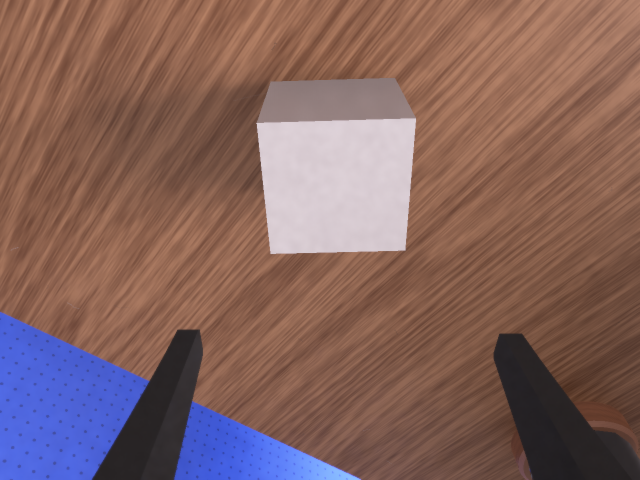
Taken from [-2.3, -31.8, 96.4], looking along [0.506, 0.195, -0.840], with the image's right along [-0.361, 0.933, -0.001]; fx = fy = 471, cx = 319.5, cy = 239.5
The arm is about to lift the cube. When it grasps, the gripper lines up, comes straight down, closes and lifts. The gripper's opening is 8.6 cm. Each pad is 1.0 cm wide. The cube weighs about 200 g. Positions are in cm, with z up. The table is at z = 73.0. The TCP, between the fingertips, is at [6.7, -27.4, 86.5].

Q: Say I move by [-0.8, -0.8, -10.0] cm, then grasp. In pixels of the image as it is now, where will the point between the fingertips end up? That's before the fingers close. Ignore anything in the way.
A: [328, 167]

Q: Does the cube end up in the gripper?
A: Yes
